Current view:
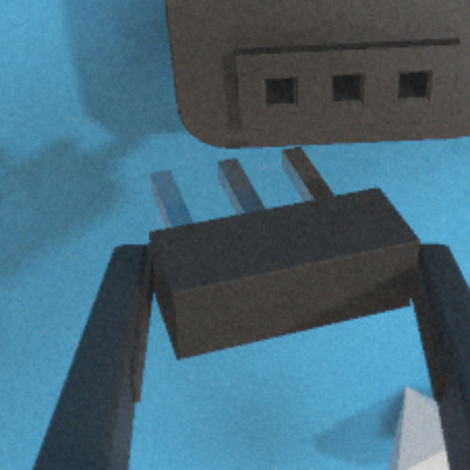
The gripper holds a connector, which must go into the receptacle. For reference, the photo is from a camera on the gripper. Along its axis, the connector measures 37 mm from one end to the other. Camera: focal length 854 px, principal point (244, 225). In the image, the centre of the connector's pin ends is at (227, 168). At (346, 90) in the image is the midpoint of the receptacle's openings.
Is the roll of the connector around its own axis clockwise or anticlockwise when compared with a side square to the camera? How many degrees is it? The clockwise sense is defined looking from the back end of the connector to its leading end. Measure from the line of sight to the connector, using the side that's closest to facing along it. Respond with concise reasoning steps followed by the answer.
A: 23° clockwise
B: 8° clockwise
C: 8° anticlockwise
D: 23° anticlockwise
Across its leading end, its midline runs from (150, 181) to (300, 154)
Square to the camera, that would run from (158, 205) to (295, 130)
So it's rolled about 23° clockwise
So: A

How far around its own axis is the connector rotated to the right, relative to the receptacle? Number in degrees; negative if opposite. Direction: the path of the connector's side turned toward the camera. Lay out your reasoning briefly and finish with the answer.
Across its leading end, its midline runs from (150, 181) to (300, 154)
Matched to the receptacle, that would run from (150, 185) to (300, 151)
So it's rolled about 3° to the right
So: 3

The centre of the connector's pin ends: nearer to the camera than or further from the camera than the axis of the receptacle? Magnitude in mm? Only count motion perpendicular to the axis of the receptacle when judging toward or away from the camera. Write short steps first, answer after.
Leading end at (227, 168), receptacle at (346, 90)
Gap along the axis ≈ 11.4 mm
Pushed straight in, it lands at (228, 133)
Its miss has a component of 33.5 px further from the camera
Scale that way ≈ 4.7 px/mm
Offset = 33.5 / 4.7 = 7.1 mm
So: Further, 7.1 mm

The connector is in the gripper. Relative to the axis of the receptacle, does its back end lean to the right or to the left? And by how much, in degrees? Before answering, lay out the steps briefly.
Leading end at (227, 168)
30 mm back along its center line: (284, 272)
If it were straight, that would be at (223, 282)
The difference has a component of 60.7 px to the right
At about 6.68 px/mm, that's 60.7 / 6.68 = 9.1 mm
Its back end leans asin(9.1 / 30) = 18° that way, so its leading end points to the left
So: Right, 18°

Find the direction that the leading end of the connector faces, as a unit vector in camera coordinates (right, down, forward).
[-0.30, -0.57, 0.76]

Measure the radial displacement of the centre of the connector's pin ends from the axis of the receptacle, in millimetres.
23.3 mm
